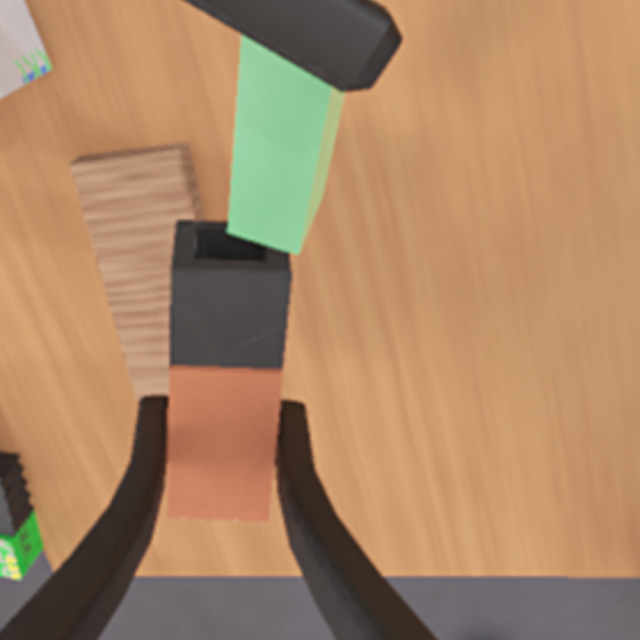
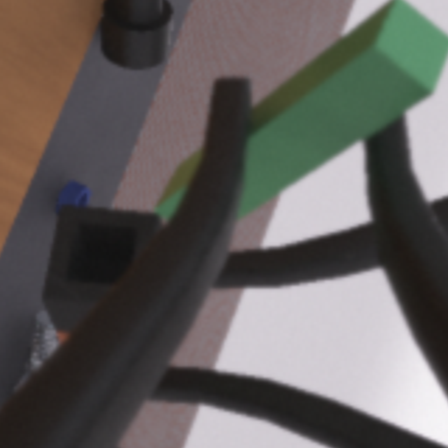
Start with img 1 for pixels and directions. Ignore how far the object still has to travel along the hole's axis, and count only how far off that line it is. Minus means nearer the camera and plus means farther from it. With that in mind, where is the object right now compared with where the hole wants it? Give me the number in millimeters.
-12 mm

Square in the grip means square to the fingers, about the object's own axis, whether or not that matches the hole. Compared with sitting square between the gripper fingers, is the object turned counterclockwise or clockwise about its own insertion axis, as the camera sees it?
Clockwise

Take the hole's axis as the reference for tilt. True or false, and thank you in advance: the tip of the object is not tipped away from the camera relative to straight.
False

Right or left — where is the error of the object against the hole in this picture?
Right

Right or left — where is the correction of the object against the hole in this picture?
Left

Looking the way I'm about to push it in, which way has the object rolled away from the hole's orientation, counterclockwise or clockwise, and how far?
Clockwise, 19°.

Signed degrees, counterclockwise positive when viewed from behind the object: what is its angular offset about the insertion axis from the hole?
-19
